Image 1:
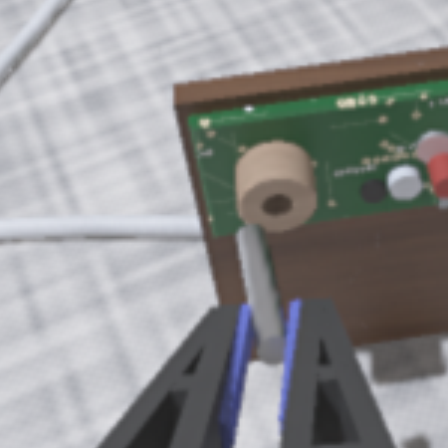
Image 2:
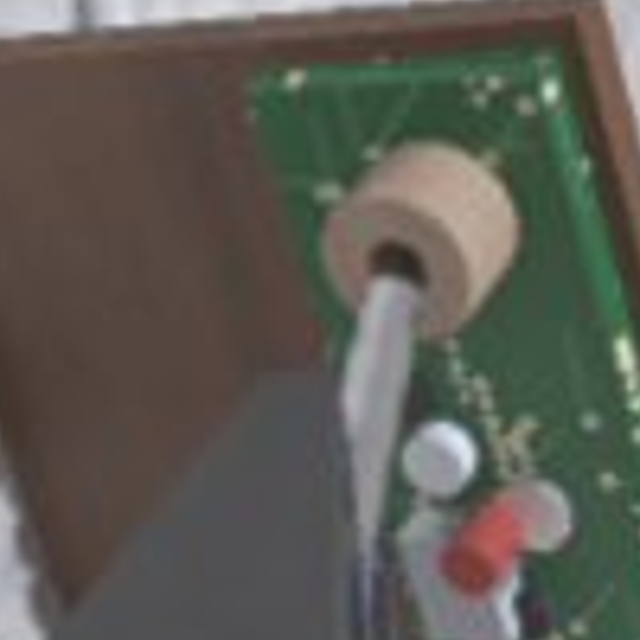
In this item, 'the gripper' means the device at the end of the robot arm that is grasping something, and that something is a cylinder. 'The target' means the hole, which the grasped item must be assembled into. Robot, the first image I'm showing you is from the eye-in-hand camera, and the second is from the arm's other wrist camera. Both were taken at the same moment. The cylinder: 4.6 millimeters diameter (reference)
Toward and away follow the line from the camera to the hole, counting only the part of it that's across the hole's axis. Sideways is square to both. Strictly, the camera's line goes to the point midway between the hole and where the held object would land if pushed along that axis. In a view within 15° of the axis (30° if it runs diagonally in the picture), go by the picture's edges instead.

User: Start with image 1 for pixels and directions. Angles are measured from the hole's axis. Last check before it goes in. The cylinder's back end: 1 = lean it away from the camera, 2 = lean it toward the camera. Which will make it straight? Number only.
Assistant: 1
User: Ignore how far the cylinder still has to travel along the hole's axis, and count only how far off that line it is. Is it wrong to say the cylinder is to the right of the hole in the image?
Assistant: Yes
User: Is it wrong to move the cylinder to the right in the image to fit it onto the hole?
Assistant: No
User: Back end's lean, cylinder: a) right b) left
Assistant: a
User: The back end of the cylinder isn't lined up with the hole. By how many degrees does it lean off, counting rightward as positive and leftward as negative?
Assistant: +4°
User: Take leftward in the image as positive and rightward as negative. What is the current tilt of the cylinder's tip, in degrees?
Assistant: 4°
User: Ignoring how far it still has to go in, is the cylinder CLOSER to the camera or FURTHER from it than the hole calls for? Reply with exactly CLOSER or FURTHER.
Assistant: CLOSER
